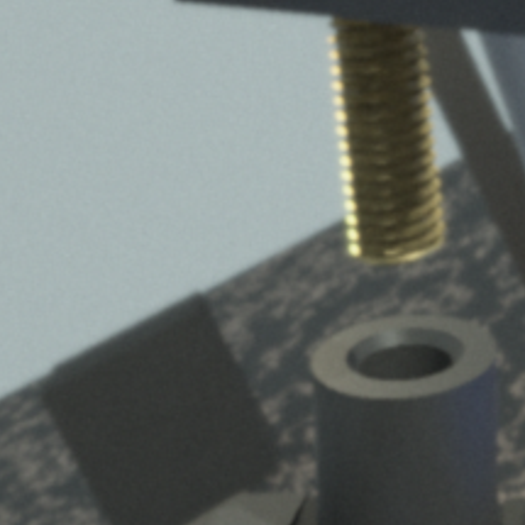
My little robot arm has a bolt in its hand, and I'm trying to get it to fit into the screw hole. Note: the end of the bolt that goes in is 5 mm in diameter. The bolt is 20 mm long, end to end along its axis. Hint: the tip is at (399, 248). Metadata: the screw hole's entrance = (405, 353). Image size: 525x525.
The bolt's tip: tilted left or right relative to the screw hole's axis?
Right
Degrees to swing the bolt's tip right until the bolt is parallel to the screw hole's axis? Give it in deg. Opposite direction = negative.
-4
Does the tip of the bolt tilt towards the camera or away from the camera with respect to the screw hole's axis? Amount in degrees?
0 deg
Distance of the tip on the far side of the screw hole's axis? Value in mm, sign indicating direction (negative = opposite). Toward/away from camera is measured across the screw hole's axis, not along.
-6
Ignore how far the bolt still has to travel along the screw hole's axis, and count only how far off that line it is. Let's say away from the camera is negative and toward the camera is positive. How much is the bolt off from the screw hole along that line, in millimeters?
+6 mm
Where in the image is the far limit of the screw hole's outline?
(405, 333)
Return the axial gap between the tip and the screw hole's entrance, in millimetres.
9 mm
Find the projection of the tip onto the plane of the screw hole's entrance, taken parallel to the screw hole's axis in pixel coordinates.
(402, 400)
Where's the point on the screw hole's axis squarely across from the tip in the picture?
(402, 212)
